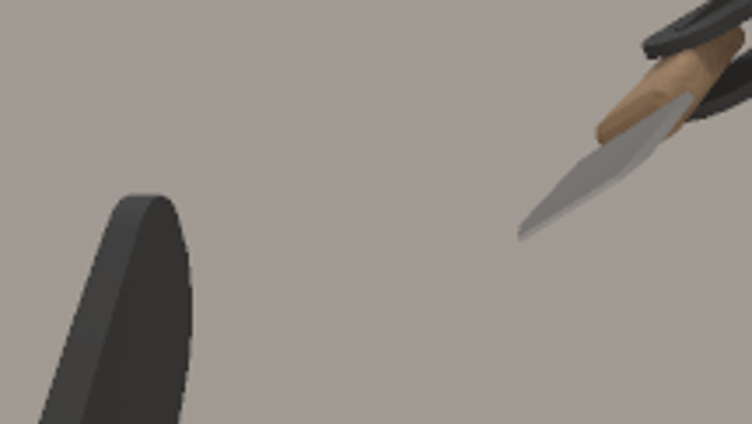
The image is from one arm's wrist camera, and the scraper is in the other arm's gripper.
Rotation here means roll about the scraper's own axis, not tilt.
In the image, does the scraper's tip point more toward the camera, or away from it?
toward
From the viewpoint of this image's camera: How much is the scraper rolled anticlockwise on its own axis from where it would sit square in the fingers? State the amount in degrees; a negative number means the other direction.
14
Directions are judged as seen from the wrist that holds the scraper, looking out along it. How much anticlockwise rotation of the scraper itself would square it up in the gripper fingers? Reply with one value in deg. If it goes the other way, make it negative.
14
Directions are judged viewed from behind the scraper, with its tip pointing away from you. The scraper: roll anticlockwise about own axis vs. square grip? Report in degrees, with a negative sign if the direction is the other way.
-14
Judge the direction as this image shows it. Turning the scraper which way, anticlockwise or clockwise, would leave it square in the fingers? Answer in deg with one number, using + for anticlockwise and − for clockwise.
-14
